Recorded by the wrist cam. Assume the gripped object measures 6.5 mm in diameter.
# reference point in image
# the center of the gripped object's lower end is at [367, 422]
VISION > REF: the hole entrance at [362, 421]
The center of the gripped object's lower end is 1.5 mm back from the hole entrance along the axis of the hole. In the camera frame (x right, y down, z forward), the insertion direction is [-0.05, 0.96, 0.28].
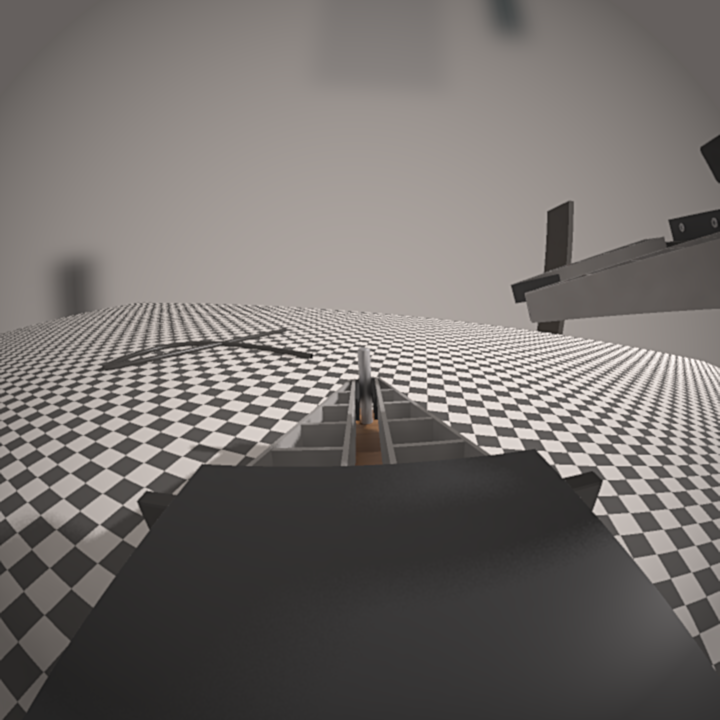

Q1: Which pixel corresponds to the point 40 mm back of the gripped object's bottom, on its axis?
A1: [363, 352]
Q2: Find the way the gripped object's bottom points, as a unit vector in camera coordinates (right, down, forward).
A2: [0.05, 0.97, 0.25]
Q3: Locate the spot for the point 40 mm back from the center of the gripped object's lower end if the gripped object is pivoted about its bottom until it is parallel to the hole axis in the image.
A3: [372, 352]
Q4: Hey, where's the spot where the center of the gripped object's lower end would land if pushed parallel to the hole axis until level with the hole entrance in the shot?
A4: [366, 425]
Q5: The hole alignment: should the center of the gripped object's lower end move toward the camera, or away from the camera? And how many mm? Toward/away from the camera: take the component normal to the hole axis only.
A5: Away, 4 mm
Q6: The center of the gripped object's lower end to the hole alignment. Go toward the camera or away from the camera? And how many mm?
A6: Away, 4 mm
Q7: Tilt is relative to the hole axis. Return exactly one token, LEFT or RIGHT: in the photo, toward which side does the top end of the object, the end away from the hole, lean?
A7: LEFT
